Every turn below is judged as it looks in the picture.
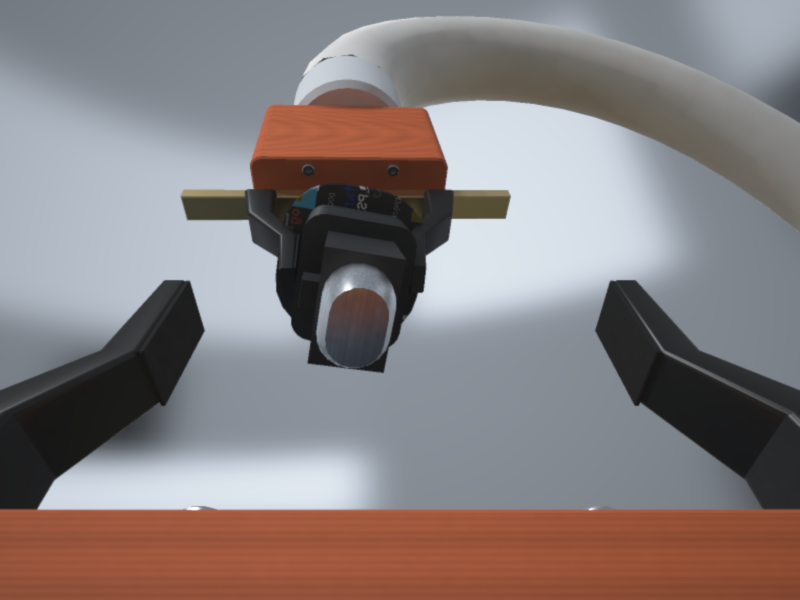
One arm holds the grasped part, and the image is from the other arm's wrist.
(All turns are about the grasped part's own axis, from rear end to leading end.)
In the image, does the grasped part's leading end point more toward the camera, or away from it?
Toward
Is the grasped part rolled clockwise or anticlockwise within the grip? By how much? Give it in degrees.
Clockwise, 10 deg
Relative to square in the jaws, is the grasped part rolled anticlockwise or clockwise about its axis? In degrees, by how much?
Clockwise, 10 deg
